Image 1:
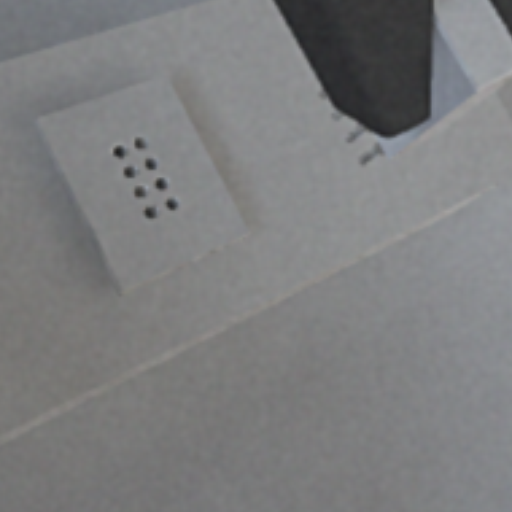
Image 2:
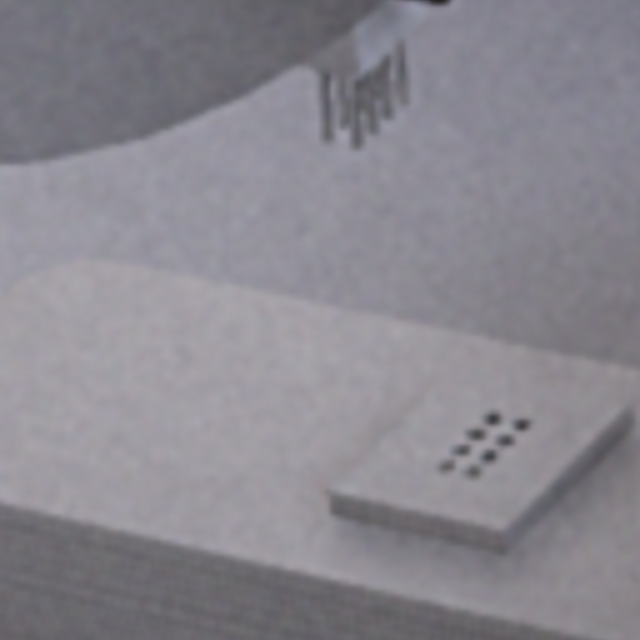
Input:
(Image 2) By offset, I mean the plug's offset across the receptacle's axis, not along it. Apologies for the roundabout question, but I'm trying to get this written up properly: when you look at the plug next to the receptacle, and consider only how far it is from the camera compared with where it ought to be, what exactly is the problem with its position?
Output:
It's too far from the camera
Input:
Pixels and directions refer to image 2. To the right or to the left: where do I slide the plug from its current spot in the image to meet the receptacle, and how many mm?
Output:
To the right, 6.1 mm
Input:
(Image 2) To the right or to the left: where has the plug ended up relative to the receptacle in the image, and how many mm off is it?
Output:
To the left, 6.1 mm
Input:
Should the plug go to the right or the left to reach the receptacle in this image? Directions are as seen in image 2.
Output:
The right
